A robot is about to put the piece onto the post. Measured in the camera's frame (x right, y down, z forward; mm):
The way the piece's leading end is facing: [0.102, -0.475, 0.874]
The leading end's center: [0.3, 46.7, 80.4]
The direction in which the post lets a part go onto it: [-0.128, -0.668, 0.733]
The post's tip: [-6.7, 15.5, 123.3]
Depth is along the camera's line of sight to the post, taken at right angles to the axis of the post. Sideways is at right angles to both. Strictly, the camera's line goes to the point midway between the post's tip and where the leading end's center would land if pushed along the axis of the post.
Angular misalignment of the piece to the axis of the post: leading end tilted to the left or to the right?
Right
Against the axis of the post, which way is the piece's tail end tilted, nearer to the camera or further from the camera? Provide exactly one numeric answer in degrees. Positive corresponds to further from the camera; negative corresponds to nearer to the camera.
-15
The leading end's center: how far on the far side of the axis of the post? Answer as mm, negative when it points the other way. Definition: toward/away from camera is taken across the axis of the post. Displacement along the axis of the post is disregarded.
-5.8
